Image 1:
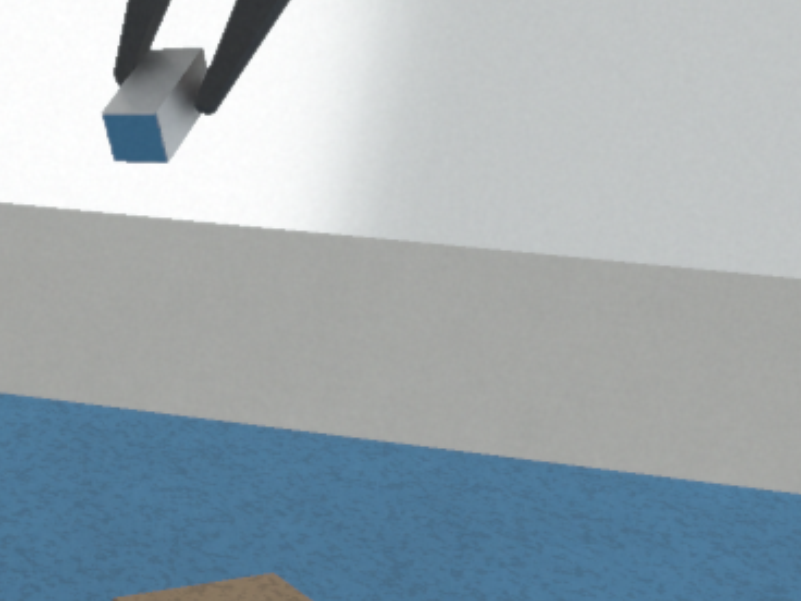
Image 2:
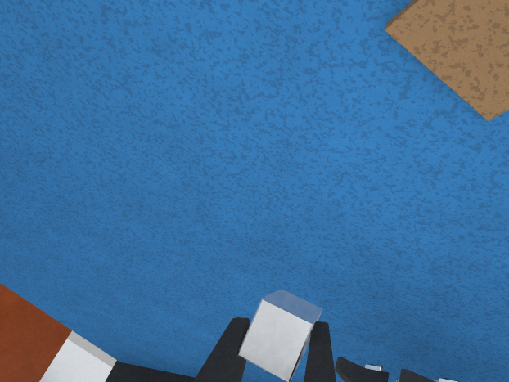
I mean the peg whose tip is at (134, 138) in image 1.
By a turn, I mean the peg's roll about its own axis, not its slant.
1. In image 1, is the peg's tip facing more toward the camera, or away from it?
toward

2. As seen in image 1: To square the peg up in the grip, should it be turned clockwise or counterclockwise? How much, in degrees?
22 deg clockwise

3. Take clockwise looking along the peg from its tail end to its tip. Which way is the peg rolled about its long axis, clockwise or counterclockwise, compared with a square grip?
clockwise

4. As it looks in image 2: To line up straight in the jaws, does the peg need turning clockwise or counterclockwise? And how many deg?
22 deg counterclockwise

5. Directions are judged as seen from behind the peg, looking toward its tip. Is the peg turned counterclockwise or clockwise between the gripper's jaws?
clockwise

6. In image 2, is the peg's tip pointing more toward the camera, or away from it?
away
